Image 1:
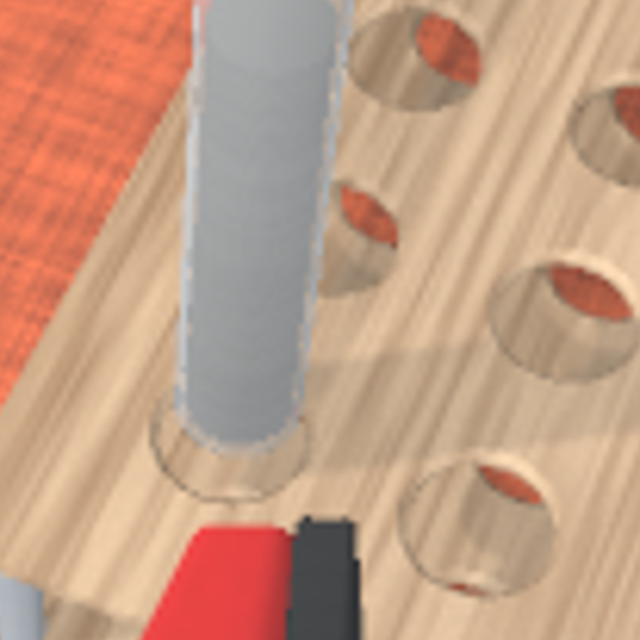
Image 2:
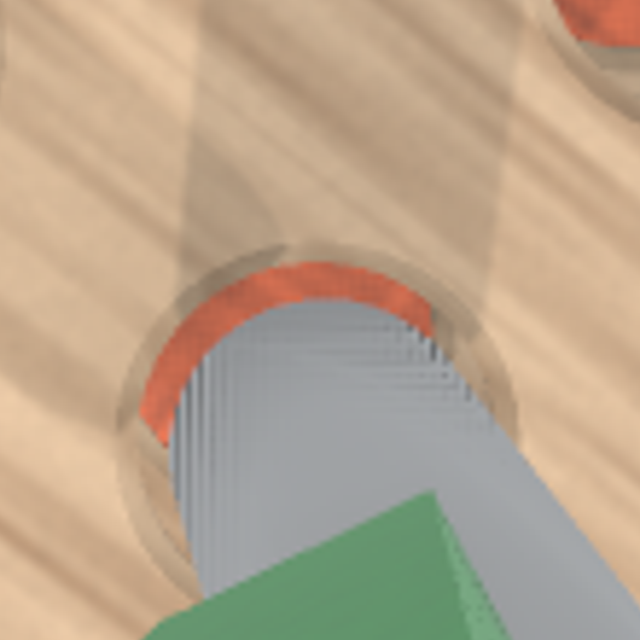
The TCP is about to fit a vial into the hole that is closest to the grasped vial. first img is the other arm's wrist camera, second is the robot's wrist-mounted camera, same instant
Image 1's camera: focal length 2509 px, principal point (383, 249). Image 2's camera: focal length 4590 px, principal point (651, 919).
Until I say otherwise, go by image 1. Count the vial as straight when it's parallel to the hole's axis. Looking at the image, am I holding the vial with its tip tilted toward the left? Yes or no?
Yes
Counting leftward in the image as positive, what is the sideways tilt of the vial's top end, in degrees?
-2.0°
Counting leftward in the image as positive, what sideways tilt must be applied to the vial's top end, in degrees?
2.0°
